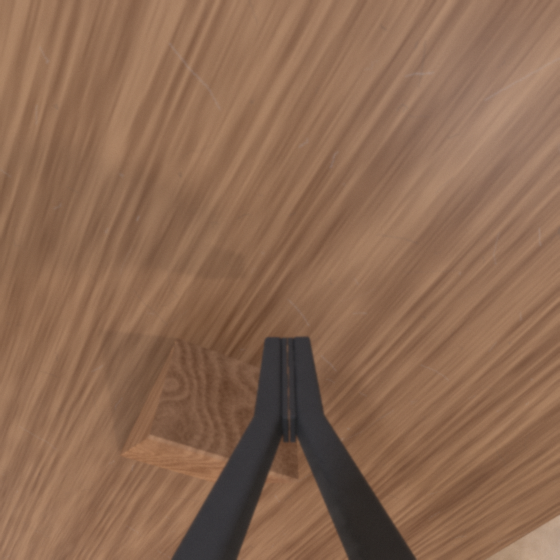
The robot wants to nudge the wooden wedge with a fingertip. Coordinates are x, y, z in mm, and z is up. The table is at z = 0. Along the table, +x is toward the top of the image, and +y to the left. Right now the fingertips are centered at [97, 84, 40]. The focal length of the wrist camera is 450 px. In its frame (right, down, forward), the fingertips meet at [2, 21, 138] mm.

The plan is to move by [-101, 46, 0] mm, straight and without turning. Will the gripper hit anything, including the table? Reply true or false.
true
